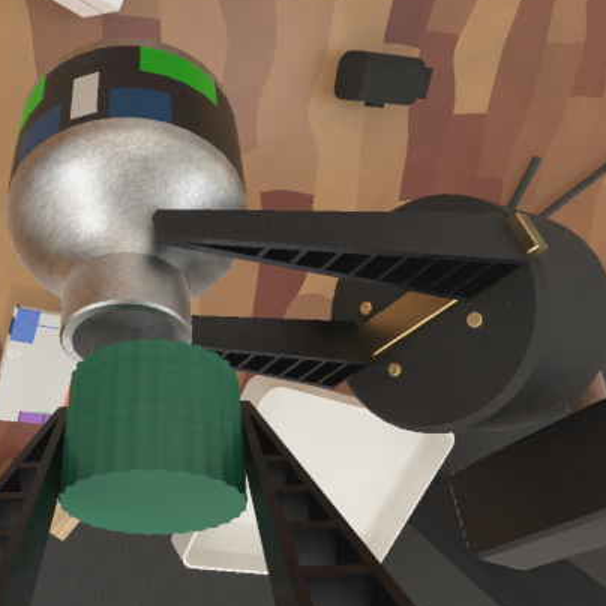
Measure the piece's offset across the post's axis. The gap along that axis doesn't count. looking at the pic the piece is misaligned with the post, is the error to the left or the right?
to the right

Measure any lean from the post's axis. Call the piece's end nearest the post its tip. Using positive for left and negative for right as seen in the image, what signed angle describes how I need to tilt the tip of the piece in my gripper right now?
2°

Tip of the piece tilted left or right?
Right

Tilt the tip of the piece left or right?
Left
